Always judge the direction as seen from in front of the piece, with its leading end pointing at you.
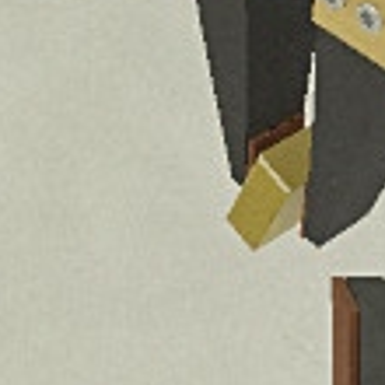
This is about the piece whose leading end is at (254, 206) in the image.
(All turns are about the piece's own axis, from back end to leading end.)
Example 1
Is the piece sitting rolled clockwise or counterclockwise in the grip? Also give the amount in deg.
clockwise, 19°
